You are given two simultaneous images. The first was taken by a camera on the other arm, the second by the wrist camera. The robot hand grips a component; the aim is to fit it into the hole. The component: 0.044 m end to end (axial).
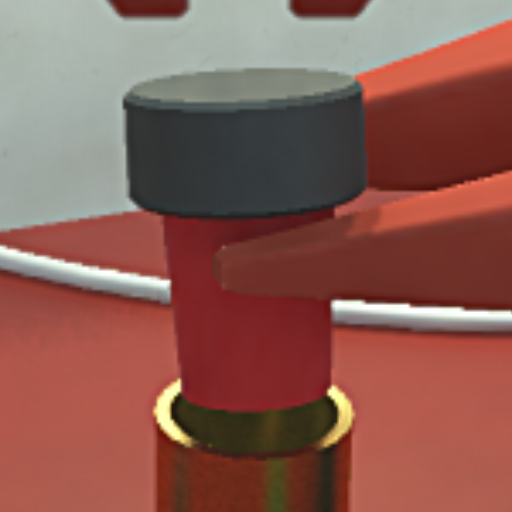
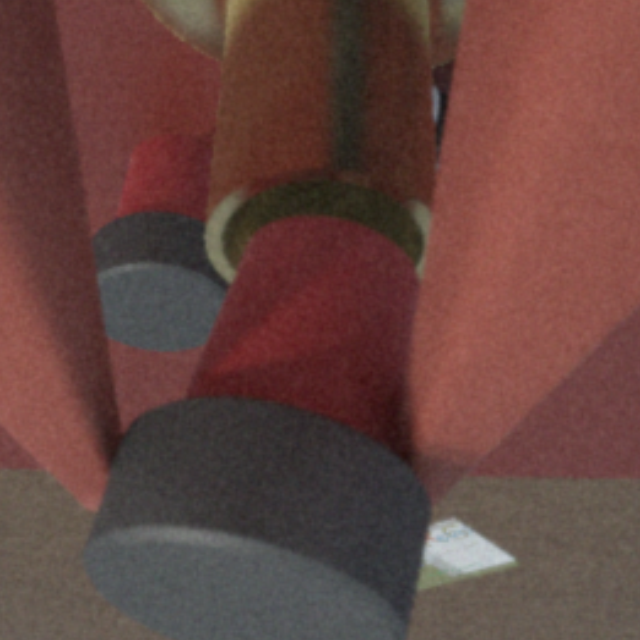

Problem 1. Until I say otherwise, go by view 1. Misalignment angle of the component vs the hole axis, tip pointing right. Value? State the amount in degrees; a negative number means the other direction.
4
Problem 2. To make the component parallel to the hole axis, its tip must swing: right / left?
left
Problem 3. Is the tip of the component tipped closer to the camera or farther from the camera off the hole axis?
closer
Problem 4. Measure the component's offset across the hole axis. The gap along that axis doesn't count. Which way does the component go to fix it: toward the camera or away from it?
Away from the camera, 1.2 mm.
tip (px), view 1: [256, 388]
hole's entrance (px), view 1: [254, 410]
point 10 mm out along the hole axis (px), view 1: [255, 347]
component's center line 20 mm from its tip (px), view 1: [250, 251]
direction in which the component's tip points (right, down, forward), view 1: [0.04, 1.00, 0.07]
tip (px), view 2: [332, 275]
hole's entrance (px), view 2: [322, 246]
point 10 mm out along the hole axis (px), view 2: [321, 313]
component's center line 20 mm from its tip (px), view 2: [294, 414]
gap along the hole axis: 4.2 mm
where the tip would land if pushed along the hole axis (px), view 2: [332, 247]
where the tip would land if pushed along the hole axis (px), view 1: [255, 414]
